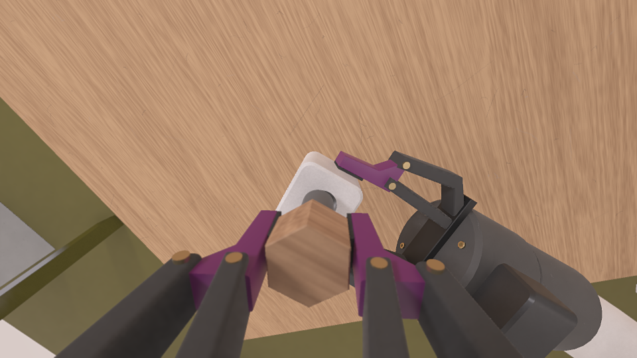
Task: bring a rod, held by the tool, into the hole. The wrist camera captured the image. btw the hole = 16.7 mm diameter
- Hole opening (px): (321, 204)
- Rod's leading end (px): (318, 204)
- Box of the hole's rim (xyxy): [306, 190, 336, 219]
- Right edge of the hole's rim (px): (336, 206)
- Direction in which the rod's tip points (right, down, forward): [0.05, -0.27, 0.96]
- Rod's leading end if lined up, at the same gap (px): (321, 209)
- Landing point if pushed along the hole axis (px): (318, 200)
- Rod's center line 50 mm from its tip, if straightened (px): (310, 259)
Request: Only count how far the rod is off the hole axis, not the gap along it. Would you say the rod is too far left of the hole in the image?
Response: Yes
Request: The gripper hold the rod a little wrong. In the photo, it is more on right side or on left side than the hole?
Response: Left side
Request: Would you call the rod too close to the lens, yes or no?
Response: Yes
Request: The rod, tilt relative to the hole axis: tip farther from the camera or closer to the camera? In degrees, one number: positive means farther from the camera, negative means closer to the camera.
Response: -0.7
